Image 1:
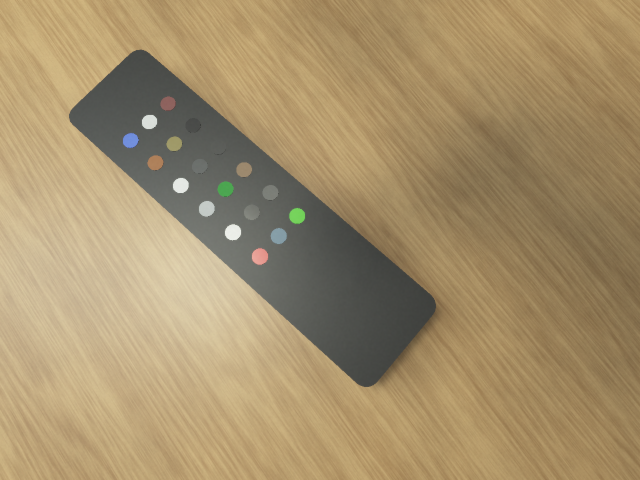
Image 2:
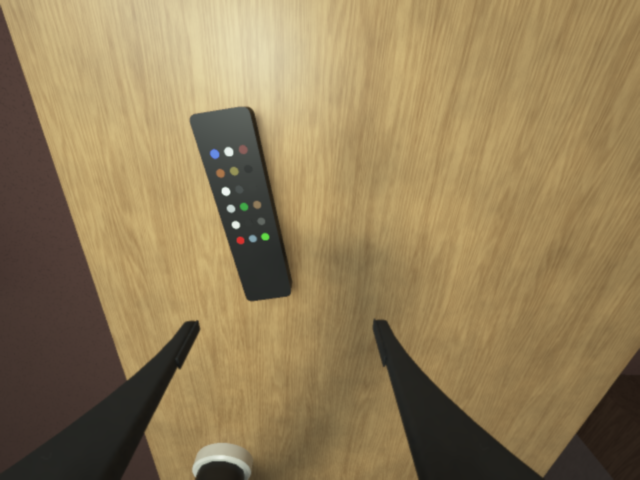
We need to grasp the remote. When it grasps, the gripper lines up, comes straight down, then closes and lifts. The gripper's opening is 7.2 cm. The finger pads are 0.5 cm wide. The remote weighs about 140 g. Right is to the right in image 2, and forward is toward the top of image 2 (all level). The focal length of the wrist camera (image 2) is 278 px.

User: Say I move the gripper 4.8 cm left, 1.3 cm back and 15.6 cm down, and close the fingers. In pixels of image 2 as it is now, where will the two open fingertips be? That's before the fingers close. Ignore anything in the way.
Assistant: [211, 219] and [288, 219]

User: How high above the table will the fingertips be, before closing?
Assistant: 1.4 cm

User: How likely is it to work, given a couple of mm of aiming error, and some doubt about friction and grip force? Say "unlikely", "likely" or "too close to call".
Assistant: likely
